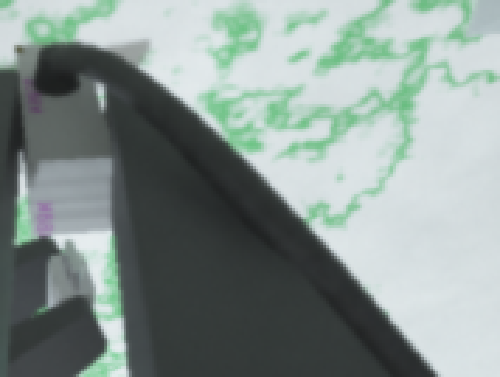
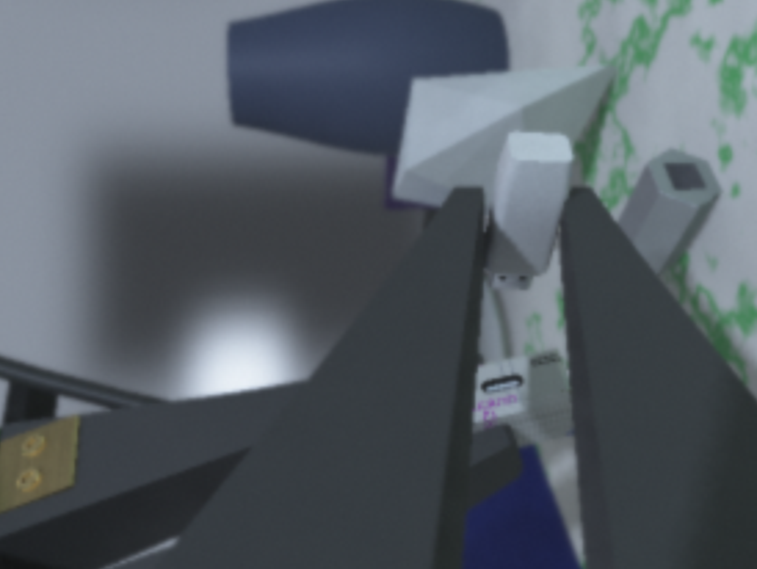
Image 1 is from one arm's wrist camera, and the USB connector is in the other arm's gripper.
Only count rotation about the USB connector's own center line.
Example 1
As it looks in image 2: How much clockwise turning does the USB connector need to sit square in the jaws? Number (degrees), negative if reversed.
6

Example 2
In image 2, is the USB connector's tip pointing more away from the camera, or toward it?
Away
